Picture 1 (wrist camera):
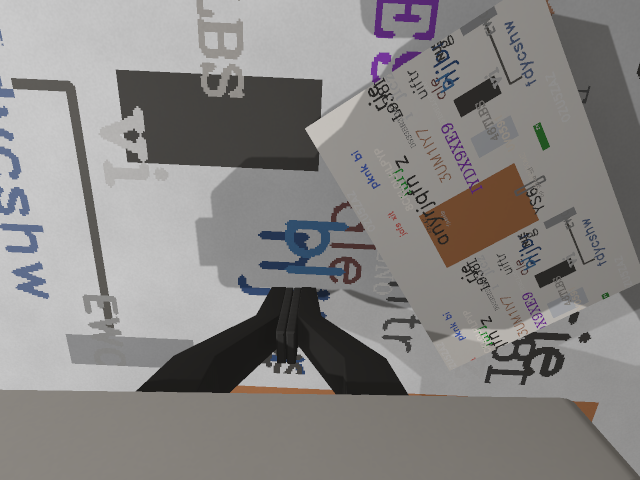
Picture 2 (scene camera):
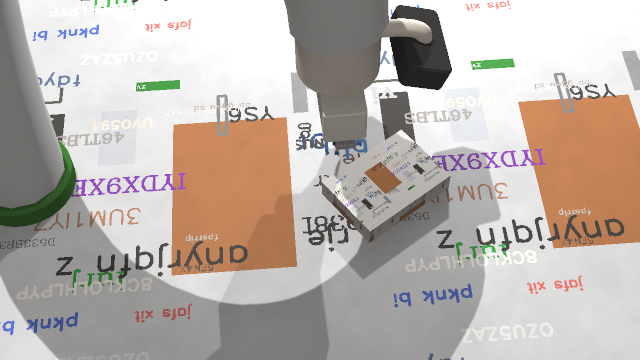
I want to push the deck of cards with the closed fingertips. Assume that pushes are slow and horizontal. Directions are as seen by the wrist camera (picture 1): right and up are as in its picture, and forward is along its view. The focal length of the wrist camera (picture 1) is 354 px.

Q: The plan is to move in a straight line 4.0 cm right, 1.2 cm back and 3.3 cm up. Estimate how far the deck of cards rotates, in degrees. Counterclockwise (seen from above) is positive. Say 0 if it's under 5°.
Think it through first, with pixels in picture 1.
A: The push goes from (294, 300) to (421, 201).
In picture 1, it goes mostly right.
The center of mass is at (473, 202).
The push's line passes above the center of mass.
Pushing right, above the center of mass, turns it clockwise.
Answer: -13

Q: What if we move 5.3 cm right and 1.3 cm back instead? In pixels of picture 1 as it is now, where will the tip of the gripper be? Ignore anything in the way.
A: (465, 308)
